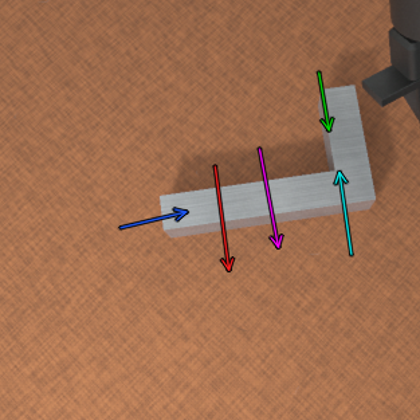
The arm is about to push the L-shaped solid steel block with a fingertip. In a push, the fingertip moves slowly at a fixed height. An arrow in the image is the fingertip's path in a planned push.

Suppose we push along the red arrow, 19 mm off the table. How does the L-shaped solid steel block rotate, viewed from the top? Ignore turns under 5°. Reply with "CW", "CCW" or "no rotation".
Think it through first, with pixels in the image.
The push goes from [215, 166] to [228, 269].
In the image, it goes mostly down.
The center of mass is at [290, 182].
The push's line passes left of the center of mass.
Pushing down, left of the center of mass, turns it counterclockwise.
Answer: CCW
